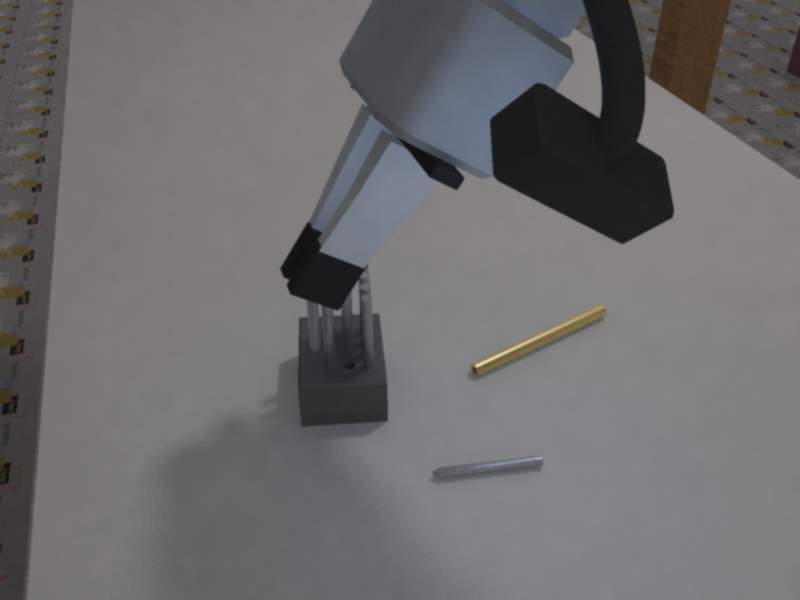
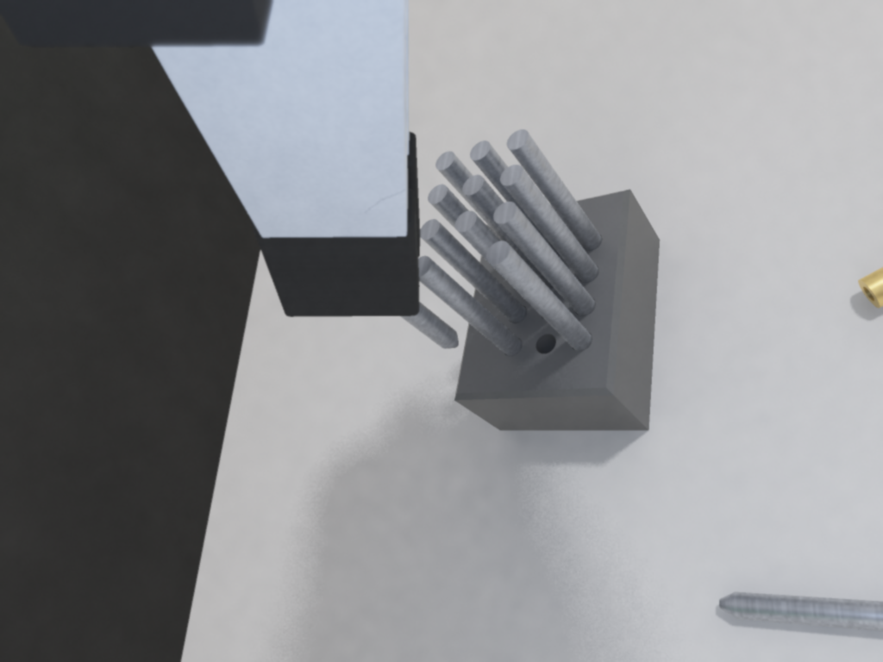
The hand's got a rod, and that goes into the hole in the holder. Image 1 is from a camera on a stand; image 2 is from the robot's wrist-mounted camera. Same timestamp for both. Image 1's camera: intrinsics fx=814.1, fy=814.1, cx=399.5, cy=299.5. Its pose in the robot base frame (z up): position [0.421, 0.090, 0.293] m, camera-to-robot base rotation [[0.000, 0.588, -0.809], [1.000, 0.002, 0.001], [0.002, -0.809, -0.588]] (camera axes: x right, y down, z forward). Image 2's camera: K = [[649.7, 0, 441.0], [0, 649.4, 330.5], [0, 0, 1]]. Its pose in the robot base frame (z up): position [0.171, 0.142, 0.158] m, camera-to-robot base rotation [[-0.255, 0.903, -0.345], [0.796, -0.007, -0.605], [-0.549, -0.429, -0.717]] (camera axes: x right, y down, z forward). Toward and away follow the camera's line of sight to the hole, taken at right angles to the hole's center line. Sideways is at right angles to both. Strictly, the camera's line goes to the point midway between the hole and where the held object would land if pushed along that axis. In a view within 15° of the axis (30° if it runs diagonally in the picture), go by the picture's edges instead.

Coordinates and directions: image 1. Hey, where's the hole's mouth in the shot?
(349, 366)

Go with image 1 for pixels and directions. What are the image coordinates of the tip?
(316, 350)

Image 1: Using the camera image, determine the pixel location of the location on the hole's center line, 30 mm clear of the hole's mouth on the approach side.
(347, 318)

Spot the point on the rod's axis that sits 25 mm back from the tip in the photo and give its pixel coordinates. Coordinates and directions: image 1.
(312, 309)

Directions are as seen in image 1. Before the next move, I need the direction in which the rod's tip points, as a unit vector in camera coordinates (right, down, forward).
[0.00, 0.81, 0.59]

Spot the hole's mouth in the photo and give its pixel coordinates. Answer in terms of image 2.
(545, 343)

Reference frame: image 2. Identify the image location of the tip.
(455, 344)

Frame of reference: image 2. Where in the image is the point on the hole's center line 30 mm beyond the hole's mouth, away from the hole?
(485, 286)

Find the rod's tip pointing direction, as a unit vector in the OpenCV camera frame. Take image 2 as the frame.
[0.55, 0.43, 0.72]

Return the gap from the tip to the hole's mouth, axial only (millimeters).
15.9 mm

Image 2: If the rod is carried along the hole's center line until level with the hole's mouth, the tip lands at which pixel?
(488, 369)

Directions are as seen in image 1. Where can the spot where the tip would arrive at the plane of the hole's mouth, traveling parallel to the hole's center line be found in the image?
(318, 375)

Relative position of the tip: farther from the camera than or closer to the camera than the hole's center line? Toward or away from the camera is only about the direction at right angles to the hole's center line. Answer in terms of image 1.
Closer

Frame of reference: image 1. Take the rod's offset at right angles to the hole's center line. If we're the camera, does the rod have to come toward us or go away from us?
away from us
